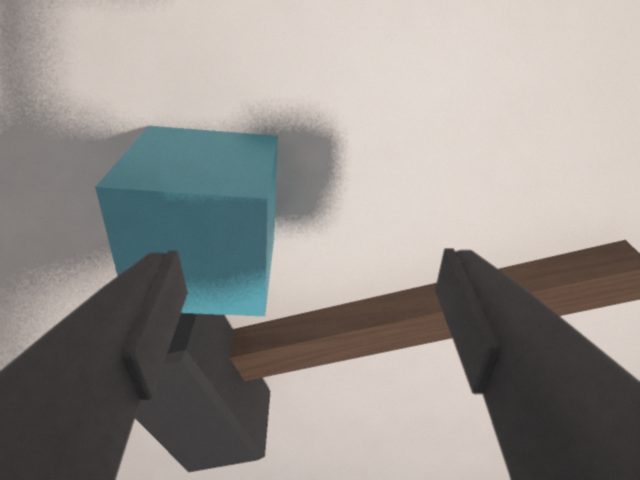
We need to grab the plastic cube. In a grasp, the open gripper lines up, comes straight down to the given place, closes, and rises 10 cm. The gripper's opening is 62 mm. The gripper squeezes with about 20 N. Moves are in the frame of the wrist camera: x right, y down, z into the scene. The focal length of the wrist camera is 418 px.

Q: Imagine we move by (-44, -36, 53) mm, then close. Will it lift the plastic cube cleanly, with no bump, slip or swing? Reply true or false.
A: true

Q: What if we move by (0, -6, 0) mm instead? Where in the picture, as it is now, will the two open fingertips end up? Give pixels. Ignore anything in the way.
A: (183, 248) and (438, 246)

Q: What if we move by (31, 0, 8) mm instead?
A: (311, 269) and (547, 267)
